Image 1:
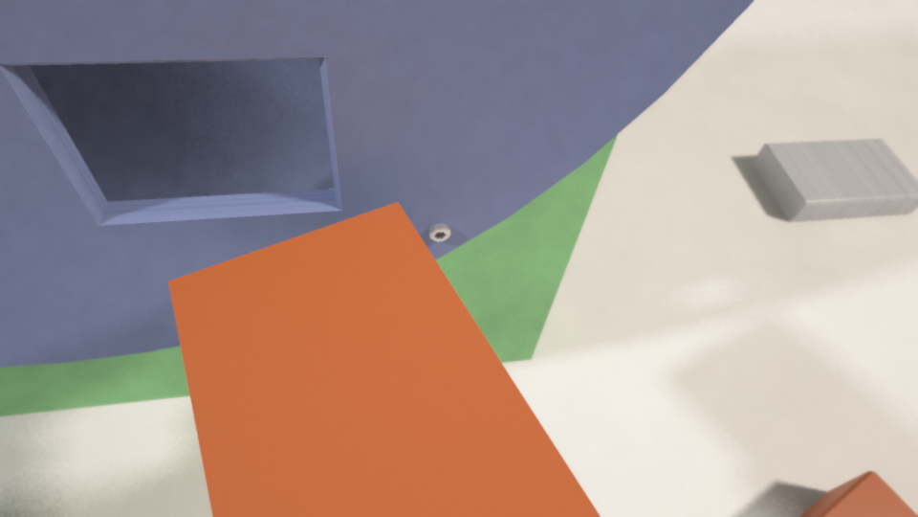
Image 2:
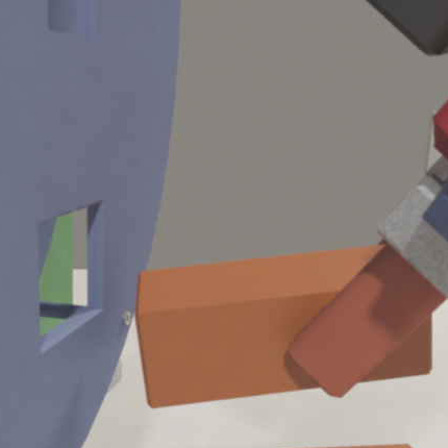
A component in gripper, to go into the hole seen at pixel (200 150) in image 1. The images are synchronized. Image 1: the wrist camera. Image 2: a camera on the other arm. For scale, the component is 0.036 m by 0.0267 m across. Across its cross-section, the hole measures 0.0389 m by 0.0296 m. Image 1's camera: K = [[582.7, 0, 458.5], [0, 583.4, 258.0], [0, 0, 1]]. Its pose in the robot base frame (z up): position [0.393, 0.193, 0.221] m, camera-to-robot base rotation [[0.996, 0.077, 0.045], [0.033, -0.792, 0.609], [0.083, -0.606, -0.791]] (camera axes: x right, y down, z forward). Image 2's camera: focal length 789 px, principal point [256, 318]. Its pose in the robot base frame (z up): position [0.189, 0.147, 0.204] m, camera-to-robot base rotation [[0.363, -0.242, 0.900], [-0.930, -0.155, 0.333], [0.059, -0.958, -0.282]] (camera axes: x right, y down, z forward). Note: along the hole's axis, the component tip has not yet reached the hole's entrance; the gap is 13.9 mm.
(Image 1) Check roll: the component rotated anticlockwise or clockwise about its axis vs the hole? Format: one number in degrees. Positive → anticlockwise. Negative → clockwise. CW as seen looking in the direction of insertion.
+5.1
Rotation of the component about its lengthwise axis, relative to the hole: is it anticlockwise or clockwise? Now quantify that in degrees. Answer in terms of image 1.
5.1° anticlockwise
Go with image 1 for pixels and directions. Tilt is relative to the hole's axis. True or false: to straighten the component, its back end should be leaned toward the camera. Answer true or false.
false
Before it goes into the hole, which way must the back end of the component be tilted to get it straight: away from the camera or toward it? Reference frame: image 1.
The back end must be tilted 12.2° away from the camera.
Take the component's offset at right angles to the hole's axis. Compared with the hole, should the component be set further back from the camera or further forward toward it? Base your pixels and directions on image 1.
Further forward
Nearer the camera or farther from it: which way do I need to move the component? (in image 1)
Nearer the camera.
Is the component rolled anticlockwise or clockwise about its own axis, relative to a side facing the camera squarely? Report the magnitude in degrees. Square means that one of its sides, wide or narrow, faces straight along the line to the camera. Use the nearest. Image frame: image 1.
1.7° clockwise
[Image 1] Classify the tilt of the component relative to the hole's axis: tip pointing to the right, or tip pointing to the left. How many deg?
14.1° left
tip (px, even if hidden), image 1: [307, 290]
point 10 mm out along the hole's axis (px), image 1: [192, 197]
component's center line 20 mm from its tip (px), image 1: [344, 380]
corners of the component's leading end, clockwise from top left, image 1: [178, 278], [389, 205], [406, 299], [231, 368]
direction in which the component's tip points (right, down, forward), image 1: [-0.44, -0.64, 0.63]
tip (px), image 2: [142, 336]
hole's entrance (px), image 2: [74, 270]
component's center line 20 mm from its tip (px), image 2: [214, 328]
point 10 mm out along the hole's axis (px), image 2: [111, 274]
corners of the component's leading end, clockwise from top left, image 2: [137, 276], [148, 353], [147, 403], [134, 316]
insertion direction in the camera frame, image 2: [-0.98, -0.11, 0.16]
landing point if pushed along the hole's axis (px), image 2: [94, 331]
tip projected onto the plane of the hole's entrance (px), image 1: [307, 228]
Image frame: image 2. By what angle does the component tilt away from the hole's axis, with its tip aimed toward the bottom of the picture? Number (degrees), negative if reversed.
+12.8
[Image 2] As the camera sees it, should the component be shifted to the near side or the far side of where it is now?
the near side
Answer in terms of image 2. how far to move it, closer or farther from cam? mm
closer, 18.9 mm
